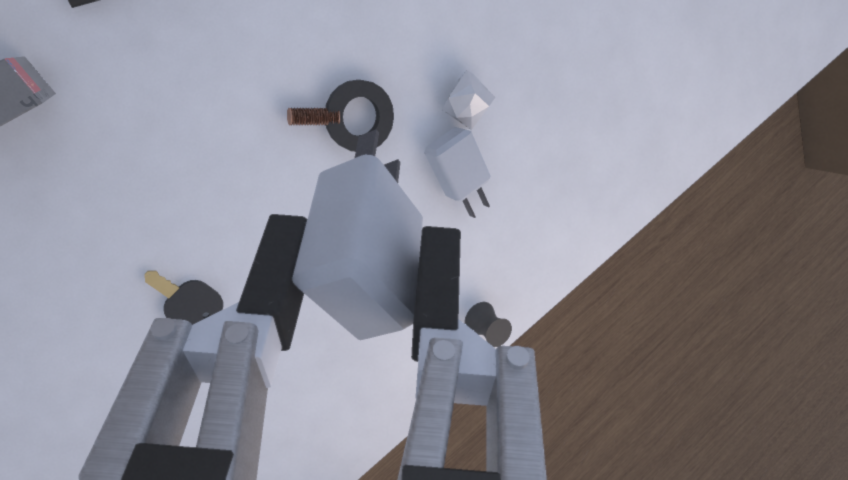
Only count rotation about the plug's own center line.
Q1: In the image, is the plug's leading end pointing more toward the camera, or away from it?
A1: away
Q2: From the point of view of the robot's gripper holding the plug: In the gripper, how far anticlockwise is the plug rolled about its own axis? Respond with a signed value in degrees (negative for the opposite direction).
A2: 31
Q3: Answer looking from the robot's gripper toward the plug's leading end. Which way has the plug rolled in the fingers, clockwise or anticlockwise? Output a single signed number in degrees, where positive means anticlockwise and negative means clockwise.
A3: 31
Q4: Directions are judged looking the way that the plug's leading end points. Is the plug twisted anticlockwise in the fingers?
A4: yes
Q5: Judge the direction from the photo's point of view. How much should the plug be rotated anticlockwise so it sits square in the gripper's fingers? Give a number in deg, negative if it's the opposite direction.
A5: -31
